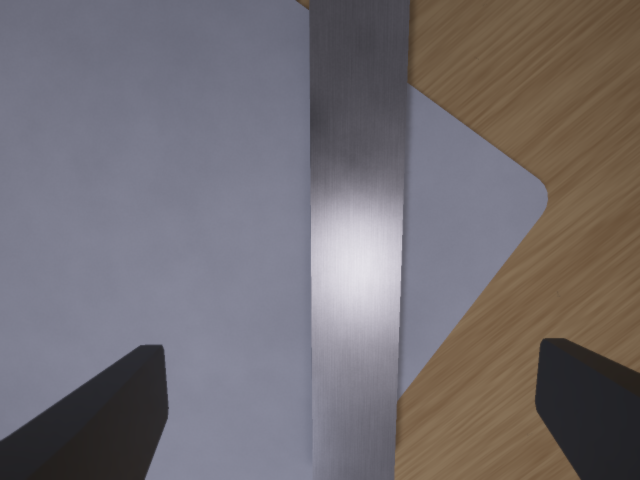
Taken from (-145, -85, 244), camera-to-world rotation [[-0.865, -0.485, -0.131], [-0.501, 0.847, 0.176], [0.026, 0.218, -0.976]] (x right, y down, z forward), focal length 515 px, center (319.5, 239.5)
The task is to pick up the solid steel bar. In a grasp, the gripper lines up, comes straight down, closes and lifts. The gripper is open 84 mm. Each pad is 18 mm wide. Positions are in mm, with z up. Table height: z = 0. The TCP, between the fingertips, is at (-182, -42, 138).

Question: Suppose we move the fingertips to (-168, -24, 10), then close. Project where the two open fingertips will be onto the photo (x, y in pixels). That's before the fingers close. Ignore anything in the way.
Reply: (194, 267) and (373, 264)

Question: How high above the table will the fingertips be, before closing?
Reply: 10 mm

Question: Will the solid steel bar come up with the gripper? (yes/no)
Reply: no
